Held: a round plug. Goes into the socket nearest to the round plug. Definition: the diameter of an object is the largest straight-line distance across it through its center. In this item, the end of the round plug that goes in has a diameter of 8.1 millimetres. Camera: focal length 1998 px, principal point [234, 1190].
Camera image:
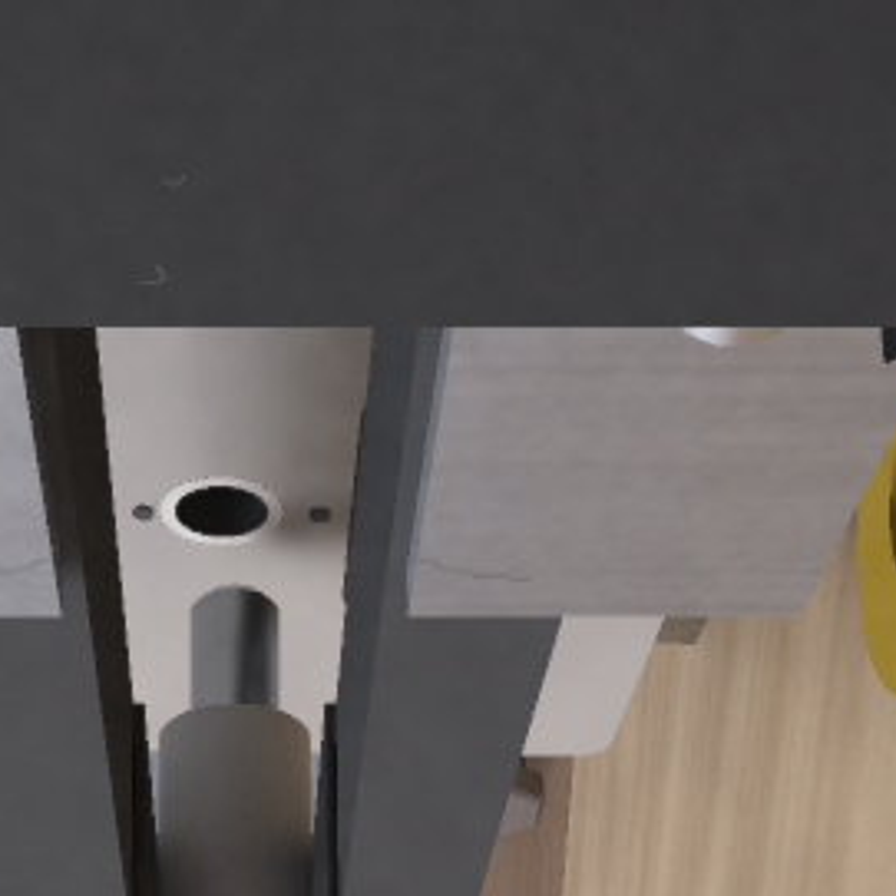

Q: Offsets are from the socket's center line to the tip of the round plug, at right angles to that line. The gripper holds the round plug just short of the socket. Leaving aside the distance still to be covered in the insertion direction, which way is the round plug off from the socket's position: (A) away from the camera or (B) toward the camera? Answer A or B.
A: A
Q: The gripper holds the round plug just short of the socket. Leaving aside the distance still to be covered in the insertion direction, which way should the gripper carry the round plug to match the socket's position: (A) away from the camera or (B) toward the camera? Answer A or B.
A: B
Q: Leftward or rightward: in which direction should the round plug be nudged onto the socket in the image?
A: Leftward
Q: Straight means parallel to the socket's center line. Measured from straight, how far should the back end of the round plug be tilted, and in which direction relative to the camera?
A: 2°, away from the camera
